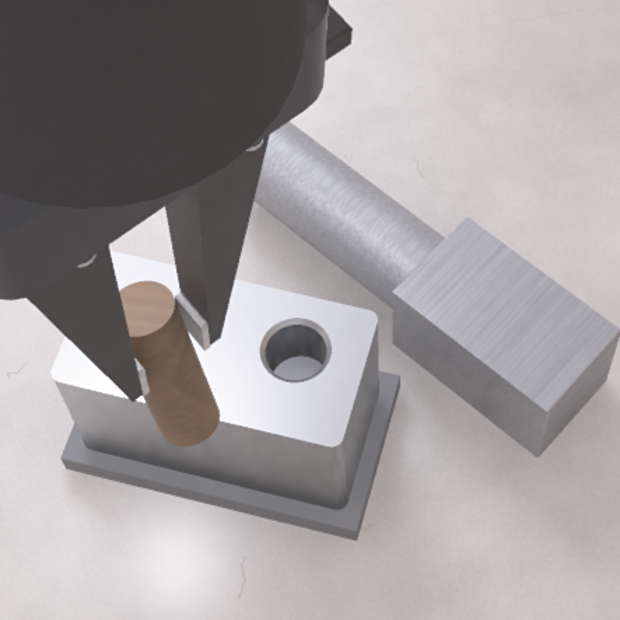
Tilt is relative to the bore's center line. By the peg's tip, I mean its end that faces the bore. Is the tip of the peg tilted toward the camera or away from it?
toward

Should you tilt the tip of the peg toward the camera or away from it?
away

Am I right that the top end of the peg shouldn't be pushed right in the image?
No

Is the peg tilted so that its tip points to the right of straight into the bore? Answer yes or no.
yes

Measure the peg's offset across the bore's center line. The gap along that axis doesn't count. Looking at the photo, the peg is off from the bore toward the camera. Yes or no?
Yes

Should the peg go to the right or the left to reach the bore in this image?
The right

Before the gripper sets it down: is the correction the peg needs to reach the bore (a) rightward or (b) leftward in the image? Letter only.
a
